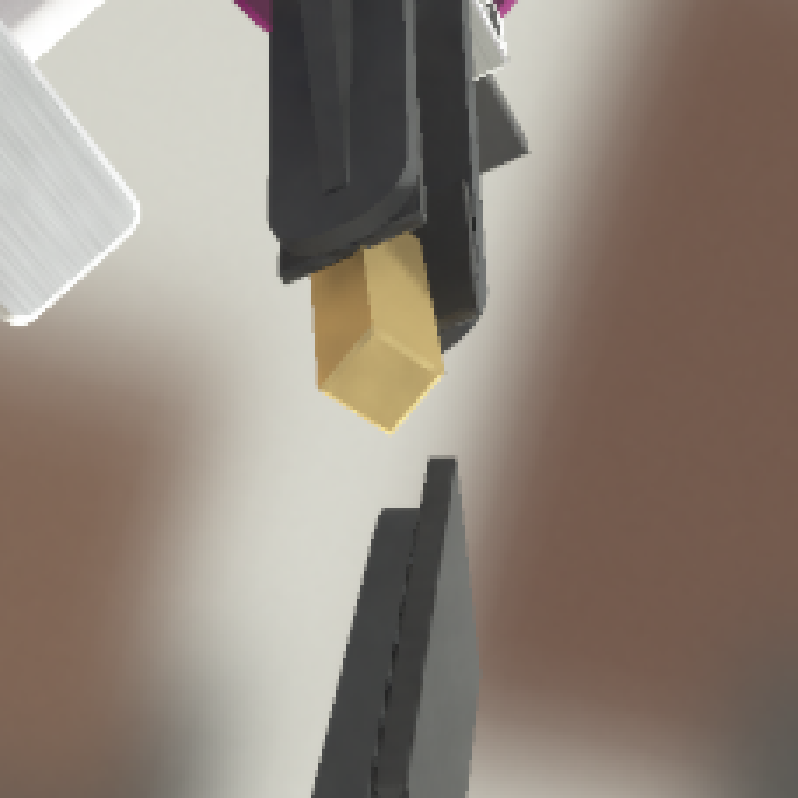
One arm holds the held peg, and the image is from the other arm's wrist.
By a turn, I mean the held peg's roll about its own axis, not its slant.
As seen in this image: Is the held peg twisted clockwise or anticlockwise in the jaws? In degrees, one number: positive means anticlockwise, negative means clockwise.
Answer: 24.0
